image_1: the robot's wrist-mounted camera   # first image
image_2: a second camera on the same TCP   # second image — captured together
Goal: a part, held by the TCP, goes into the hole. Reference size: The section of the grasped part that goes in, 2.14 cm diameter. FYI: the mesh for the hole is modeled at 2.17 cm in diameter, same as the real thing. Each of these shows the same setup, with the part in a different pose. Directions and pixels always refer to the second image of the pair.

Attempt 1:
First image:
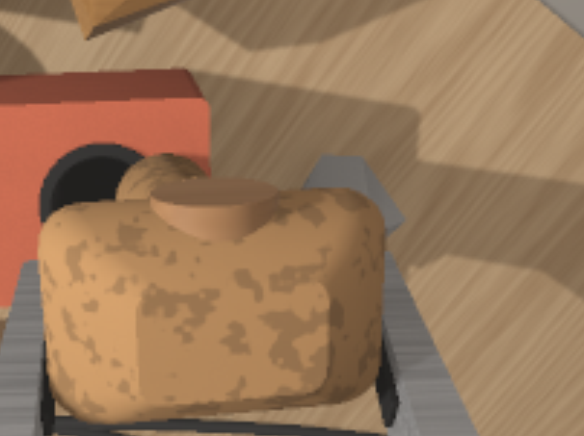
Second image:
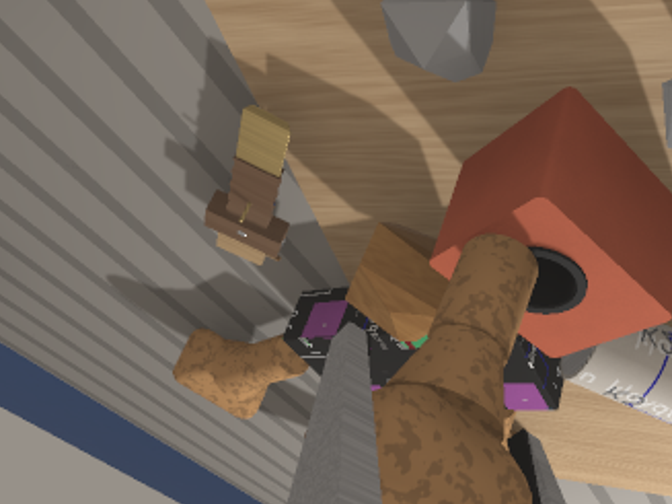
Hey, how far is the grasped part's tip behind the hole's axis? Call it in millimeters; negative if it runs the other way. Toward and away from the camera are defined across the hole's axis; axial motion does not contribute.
-7.2
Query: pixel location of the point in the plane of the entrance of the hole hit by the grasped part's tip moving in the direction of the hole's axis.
x=501, y=258
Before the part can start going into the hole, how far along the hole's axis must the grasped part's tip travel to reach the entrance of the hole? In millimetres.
0.9 mm

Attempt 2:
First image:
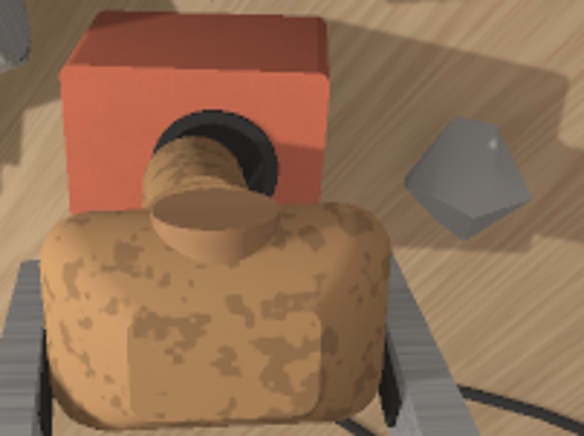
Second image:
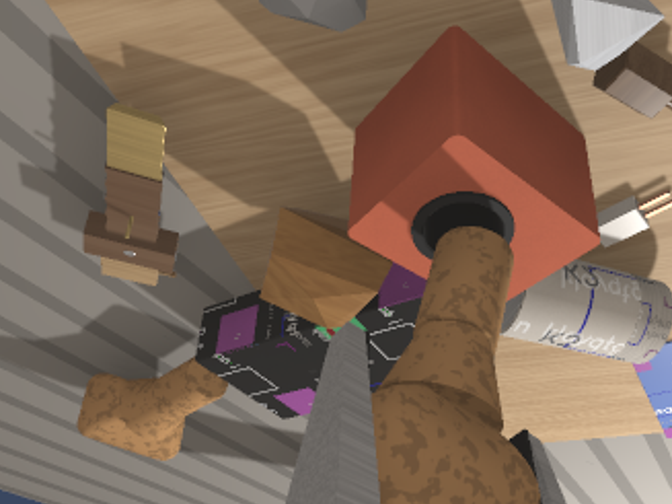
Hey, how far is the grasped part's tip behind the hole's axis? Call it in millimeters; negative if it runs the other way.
2.5
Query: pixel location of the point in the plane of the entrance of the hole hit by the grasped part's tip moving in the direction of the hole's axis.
x=474, y=238
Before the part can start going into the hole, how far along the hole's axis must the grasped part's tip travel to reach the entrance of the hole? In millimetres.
5.0 mm
